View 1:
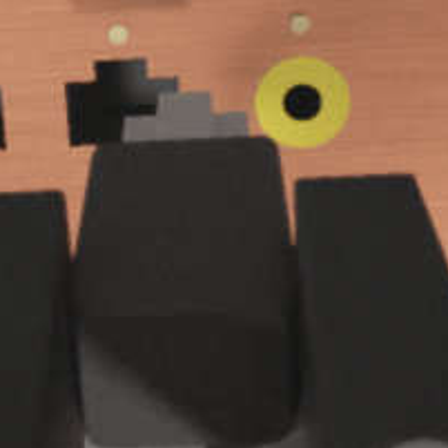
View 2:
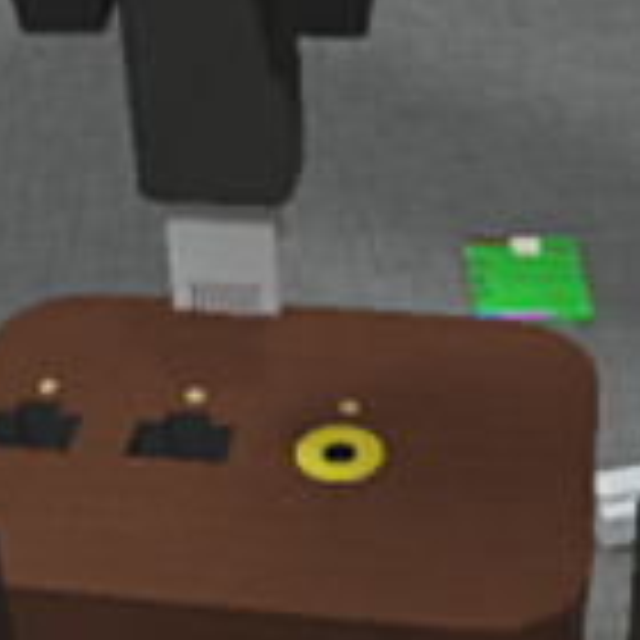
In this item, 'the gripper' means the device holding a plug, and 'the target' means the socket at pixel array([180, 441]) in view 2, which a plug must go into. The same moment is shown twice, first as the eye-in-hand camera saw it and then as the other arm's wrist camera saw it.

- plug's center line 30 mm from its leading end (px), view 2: (213, 51)
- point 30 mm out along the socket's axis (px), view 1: (110, 205)
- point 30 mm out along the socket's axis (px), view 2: (158, 223)
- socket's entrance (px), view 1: (123, 111)
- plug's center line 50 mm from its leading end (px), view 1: (185, 371)
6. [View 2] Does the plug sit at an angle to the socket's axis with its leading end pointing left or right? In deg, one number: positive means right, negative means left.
0.1
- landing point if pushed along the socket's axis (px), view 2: (241, 435)
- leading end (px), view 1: (187, 146)
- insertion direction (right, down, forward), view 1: [0.06, -0.32, 0.95]
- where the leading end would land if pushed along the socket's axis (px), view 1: (188, 90)
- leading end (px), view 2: (231, 296)
